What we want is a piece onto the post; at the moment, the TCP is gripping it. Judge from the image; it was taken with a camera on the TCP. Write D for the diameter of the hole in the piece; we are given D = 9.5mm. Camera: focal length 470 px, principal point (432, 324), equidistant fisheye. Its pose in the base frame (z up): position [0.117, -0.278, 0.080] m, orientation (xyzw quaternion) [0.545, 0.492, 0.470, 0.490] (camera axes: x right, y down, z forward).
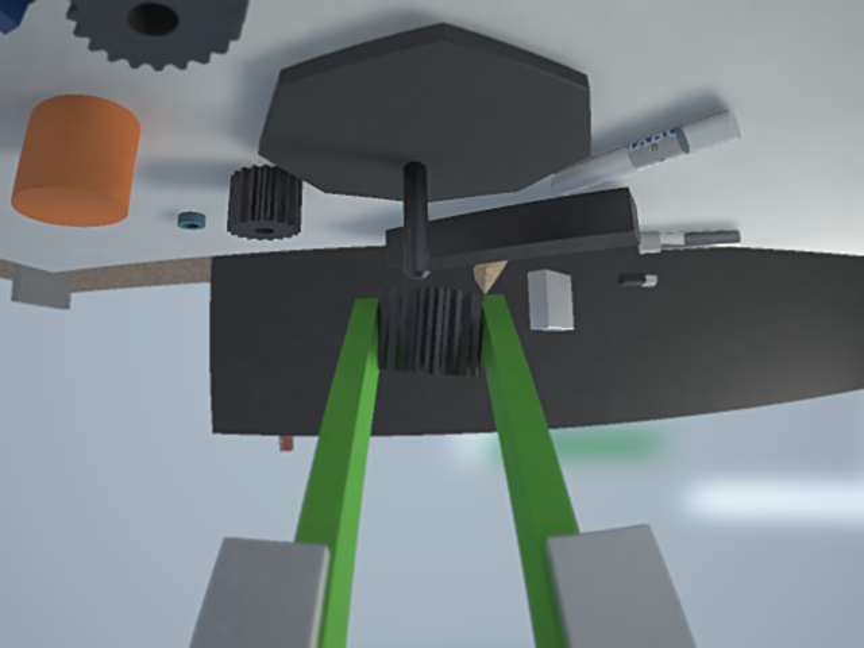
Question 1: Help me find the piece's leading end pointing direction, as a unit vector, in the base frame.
[0.01, 0.10, -0.99]

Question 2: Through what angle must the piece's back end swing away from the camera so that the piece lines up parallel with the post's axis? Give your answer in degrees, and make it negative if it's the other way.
0

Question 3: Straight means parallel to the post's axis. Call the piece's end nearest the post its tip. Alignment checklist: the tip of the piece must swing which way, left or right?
left

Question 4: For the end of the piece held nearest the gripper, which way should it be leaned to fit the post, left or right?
right

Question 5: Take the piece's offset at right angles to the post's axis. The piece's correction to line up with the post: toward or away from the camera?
Away

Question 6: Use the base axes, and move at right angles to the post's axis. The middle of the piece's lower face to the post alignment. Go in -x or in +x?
+x
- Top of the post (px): (417, 278)
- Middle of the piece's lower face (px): (433, 295)
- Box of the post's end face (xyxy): [409, 276, 424, 279]
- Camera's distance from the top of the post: 16.8 cm
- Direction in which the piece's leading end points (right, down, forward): [0.07, -0.99, 0.08]
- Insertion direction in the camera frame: [-0.03, -1.00, 0.08]

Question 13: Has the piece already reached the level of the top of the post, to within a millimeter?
No
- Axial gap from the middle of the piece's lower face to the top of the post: 9 mm
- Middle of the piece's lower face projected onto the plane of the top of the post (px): (432, 266)
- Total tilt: 6 deg
